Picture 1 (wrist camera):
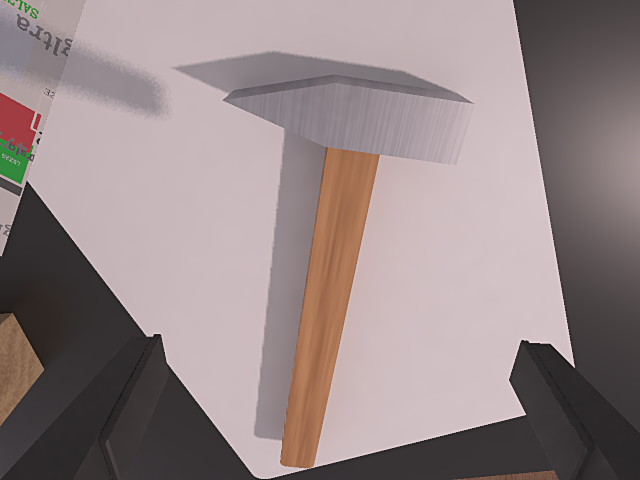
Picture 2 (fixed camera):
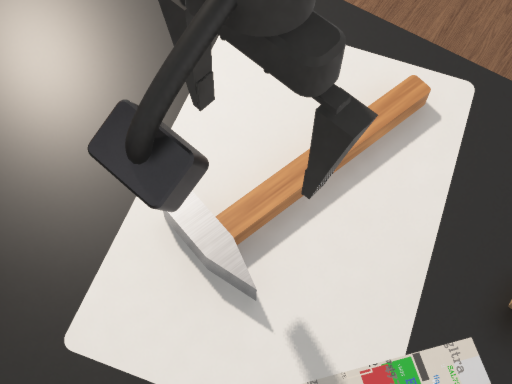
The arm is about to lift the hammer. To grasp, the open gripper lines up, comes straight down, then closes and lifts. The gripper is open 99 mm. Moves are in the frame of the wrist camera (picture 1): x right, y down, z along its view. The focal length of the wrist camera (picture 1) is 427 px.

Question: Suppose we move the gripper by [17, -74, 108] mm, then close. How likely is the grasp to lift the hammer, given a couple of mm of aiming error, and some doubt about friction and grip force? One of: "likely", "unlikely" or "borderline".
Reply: likely

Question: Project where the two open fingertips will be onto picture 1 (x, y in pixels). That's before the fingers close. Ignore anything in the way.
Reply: [270, 162] and [455, 165]

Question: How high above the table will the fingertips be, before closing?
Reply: 4 mm
